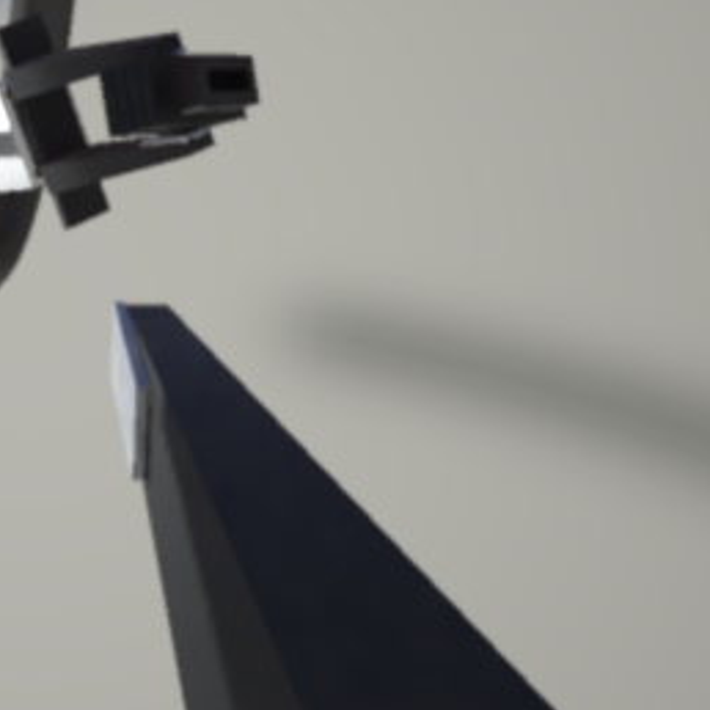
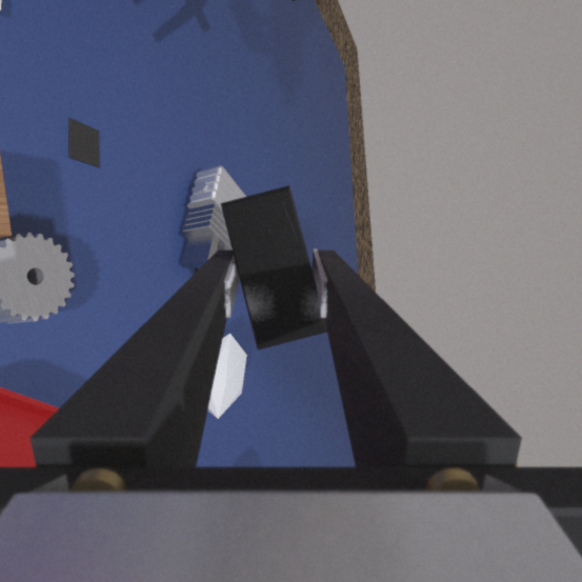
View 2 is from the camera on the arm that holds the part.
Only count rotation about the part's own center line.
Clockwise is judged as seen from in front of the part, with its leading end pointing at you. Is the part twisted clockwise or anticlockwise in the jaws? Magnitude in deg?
clockwise, 14.5°

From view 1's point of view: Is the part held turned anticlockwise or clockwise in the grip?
clockwise
